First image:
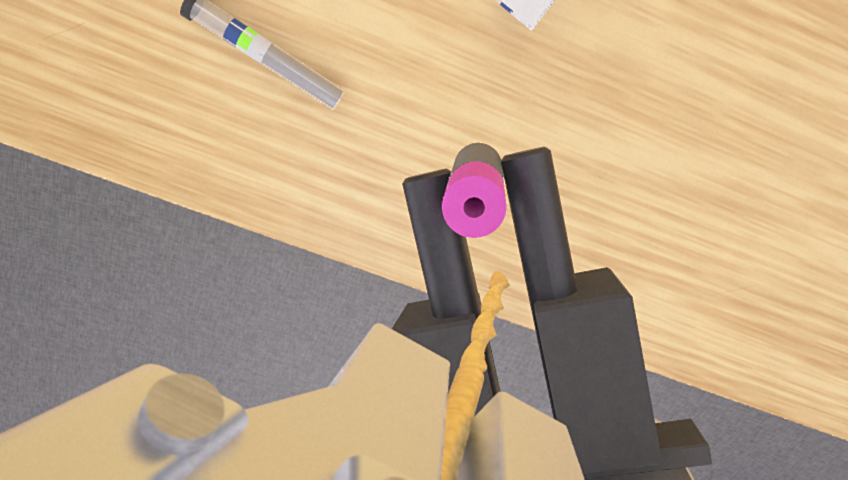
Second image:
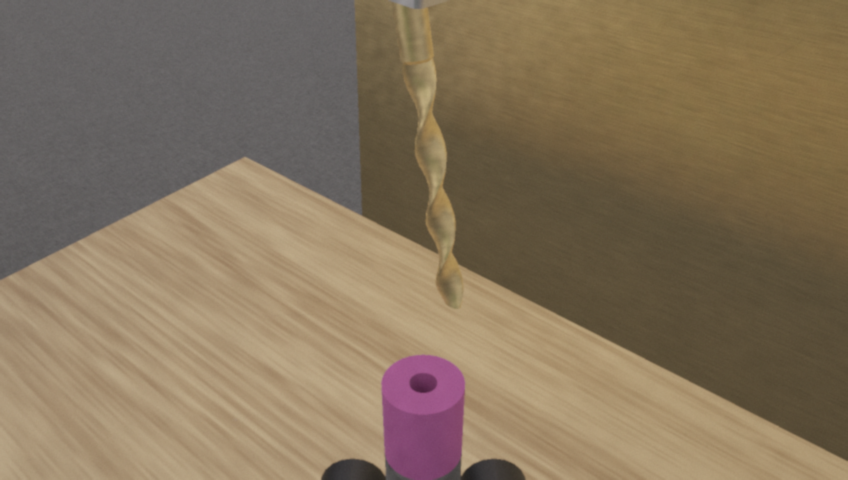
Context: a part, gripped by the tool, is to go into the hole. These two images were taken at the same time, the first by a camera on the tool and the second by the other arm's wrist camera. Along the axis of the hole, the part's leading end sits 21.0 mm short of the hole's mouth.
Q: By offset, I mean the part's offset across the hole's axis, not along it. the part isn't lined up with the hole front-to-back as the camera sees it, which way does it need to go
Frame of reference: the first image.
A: forward, toward the camera
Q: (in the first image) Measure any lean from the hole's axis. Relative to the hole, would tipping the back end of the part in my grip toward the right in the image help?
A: Yes
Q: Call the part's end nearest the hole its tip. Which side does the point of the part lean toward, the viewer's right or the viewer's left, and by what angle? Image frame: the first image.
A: The viewer's right, 8°
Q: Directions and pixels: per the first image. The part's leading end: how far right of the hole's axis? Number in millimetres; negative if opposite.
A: 5.3
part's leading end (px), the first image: (501, 278)
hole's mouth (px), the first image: (474, 207)
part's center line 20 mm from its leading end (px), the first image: (483, 334)
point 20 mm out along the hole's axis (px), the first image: (471, 240)
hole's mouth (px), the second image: (423, 382)
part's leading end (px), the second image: (452, 302)
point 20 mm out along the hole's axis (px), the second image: (423, 275)
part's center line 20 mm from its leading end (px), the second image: (430, 154)
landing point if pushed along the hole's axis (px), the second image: (448, 420)
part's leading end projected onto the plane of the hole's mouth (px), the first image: (499, 238)
